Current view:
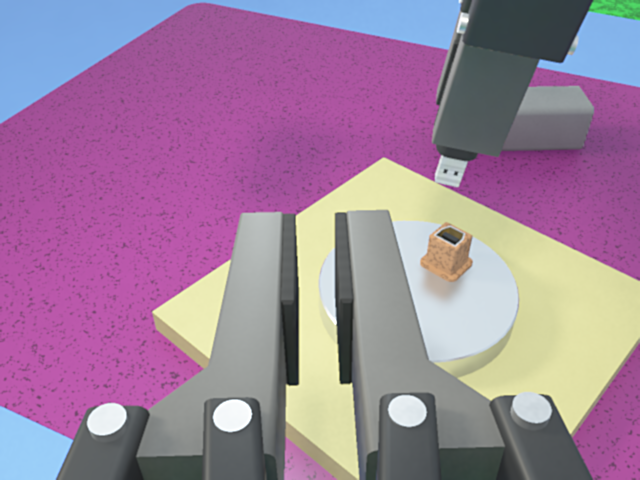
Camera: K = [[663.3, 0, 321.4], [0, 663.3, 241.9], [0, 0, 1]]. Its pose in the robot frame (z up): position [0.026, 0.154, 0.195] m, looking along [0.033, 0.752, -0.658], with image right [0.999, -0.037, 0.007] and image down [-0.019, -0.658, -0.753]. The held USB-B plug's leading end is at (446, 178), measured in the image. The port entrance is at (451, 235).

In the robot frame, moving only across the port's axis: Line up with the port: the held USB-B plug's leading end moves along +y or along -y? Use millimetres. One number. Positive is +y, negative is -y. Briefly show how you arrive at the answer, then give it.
Move right ≈ 4.8 mm, along [0.96, -0.28, 0.00]
Move farther from the camera ≈ 5.6 mm, along [0.28, 0.96, 0.00]
y: 4.8 × -0.28 + 5.6 × 0.96 = 4.0 mm
Answer: +4.0
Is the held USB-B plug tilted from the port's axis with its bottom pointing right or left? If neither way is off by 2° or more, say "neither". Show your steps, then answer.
Bottom at (446, 178)
10 mm back along its center line: (454, 155)
If it were straight, that would be at (450, 153)
The difference has a component of 4.1 px right
At about 3.1 px/mm, that's 4.1 / 3.1 = 1.3 mm
Its back end leans asin(1.3 / 10) = 7° that way, so its bottom points left
Answer: Left
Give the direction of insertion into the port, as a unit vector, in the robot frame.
[0.00, 0.00, -1.00]
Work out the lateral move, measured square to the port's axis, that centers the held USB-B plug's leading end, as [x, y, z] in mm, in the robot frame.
[6.2, 4.0, 0.0]
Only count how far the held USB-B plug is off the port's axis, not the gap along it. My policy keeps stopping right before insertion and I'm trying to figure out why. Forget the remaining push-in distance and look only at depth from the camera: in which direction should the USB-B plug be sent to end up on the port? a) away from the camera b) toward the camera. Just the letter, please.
a
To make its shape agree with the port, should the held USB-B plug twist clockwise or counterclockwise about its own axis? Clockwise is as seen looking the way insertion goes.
Clockwise
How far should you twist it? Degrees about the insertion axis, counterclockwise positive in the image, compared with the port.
-32
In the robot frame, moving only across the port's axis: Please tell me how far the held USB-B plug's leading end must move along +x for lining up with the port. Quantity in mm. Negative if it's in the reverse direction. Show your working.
Move right ≈ 4.8 mm, along [0.96, -0.28, 0.00]
Move farther from the camera ≈ 5.6 mm, along [0.28, 0.96, 0.00]
x: 4.8 × 0.96 + 5.6 × 0.28 = 6.2 mm
Answer: +6.2
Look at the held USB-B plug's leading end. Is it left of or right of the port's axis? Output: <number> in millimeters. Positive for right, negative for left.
-4.8
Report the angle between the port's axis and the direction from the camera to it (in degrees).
50°
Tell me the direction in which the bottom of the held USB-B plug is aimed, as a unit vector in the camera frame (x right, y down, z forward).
[-0.12, 0.67, 0.73]
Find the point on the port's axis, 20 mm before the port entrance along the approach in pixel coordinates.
(458, 192)
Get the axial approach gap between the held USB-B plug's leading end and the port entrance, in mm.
29.0 mm
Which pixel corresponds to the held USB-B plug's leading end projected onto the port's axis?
(462, 170)
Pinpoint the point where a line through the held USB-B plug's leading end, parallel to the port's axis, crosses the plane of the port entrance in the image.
(436, 242)
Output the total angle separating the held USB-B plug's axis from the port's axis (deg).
9°
